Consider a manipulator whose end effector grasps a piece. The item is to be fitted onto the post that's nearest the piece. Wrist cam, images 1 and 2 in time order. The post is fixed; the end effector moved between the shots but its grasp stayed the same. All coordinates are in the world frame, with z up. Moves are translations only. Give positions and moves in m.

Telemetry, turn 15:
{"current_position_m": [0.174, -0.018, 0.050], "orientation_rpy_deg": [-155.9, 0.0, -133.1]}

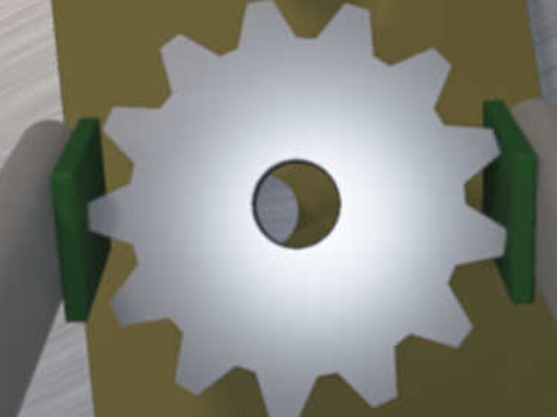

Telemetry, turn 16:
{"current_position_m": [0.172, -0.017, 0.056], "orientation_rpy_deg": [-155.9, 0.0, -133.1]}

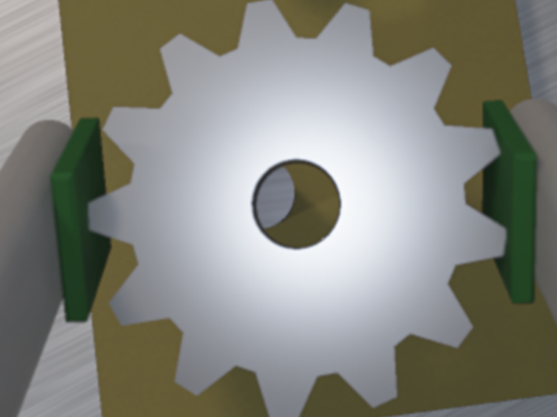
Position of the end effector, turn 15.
[0.174, -0.018, 0.050]
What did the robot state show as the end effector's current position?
[0.172, -0.017, 0.056]
